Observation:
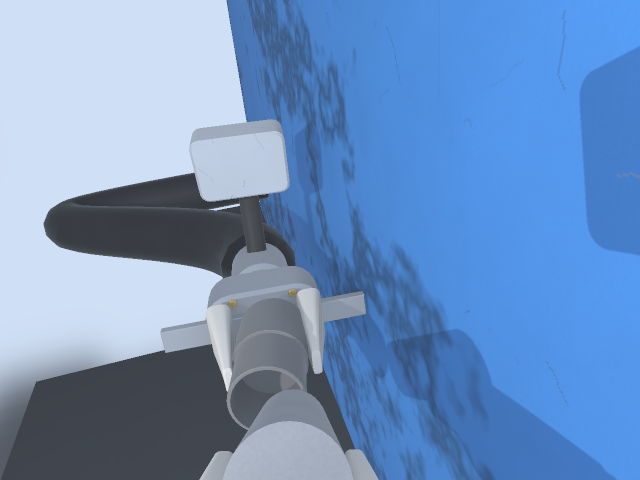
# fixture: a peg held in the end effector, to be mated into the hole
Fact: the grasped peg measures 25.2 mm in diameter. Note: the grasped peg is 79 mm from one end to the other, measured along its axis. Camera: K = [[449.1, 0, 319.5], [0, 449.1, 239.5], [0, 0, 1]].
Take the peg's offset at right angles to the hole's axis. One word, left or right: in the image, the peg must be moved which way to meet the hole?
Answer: left

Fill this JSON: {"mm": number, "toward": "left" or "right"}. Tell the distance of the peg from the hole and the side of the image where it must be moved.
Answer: {"mm": 10, "toward": "left"}

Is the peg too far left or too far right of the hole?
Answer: right

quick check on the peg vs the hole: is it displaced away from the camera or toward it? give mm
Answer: toward the camera, 7 mm

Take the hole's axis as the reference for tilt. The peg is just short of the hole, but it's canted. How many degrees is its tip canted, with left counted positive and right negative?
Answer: -2°

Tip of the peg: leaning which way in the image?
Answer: Right

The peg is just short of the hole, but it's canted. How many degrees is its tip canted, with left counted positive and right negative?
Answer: -2°

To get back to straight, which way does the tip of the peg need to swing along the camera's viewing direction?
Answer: Toward the camera
